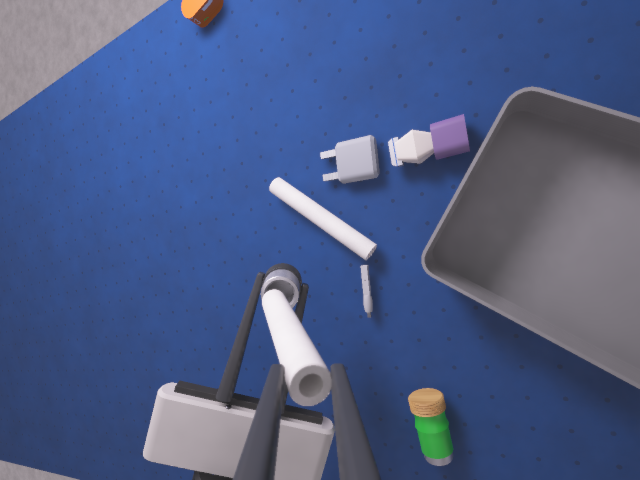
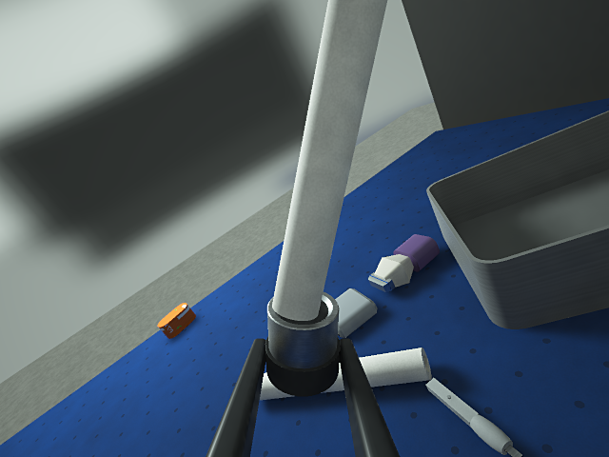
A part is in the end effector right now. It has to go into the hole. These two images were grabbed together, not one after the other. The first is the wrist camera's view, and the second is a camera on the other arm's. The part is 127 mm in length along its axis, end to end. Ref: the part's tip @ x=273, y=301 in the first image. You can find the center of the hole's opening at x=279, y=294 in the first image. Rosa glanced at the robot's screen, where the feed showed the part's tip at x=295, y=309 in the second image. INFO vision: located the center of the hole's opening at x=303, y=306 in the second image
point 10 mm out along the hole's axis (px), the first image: x=278, y=299
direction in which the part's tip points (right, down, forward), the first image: [-0.24, -0.12, 0.96]
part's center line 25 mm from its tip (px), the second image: x=307, y=248
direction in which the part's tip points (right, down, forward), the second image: [-0.19, 0.96, 0.23]
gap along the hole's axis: 2 mm
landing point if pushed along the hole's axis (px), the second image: x=295, y=314
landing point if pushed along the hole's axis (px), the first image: x=274, y=300

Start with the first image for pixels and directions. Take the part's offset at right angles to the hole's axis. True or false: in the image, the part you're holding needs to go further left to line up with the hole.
False

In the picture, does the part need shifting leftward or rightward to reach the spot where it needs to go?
It needs shifting rightward.

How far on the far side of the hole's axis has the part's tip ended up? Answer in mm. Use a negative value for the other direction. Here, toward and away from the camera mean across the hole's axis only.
5

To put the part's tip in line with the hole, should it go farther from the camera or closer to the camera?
closer

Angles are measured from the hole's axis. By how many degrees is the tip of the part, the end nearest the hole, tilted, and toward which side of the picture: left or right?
11° to the left

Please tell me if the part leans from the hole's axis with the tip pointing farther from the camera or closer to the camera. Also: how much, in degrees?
9 degrees farther

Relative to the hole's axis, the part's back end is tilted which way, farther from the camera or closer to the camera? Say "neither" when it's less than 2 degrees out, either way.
closer

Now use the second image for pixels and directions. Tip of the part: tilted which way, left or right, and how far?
11° to the left

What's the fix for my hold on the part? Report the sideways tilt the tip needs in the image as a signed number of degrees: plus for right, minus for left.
11°
